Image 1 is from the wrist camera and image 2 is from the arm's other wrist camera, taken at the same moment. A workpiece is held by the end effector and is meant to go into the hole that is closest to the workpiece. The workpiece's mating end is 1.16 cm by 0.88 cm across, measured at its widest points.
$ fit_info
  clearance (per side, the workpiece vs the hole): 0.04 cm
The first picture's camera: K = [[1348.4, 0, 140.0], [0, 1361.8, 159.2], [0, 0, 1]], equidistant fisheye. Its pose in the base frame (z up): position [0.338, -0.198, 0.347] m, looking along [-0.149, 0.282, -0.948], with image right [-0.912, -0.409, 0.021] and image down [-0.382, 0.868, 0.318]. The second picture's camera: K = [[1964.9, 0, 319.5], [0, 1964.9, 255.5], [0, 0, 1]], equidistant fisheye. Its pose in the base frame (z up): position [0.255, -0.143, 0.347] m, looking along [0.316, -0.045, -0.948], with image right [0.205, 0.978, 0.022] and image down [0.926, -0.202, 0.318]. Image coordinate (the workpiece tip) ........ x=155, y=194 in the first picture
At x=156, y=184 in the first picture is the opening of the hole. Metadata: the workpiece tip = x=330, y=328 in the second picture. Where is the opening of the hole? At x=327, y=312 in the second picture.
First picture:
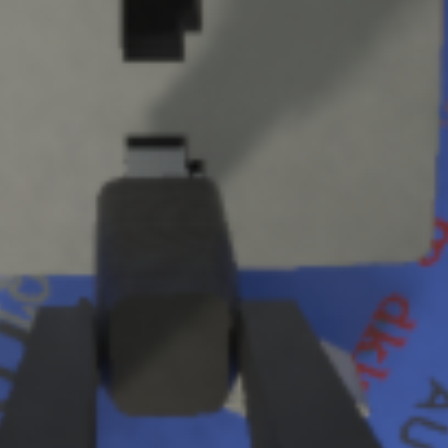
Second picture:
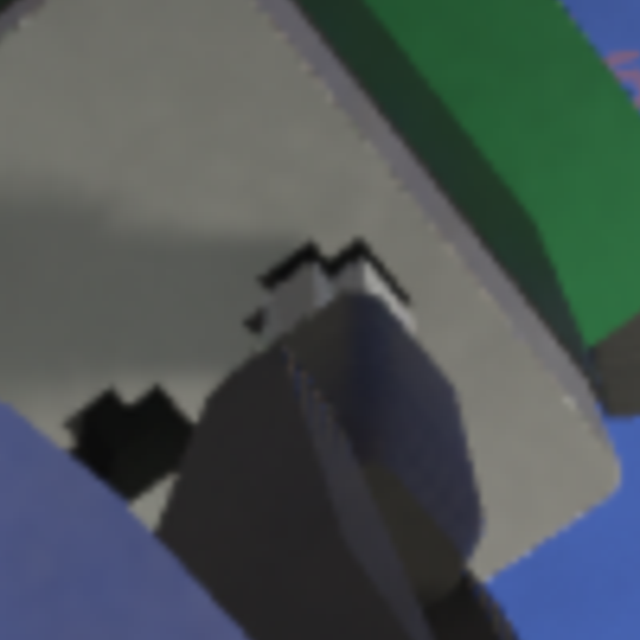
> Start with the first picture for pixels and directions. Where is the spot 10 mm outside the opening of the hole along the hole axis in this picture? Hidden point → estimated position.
x=159, y=214
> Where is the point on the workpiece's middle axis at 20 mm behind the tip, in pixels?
x=161, y=260
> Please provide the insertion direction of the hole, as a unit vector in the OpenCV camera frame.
[-0.02, -0.32, 0.95]
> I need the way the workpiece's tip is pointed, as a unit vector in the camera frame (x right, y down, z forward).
[-0.02, -0.32, 0.95]
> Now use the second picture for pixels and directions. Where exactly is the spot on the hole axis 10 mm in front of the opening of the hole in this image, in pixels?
x=330, y=356
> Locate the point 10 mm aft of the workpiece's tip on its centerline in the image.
x=333, y=374
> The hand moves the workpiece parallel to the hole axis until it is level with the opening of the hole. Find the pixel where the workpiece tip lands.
x=329, y=313
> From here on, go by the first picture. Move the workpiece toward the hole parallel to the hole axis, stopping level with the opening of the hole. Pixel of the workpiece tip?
x=154, y=184
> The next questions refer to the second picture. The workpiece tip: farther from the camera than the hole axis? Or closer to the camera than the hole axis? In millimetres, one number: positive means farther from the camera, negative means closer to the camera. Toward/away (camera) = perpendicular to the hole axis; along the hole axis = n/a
0.2
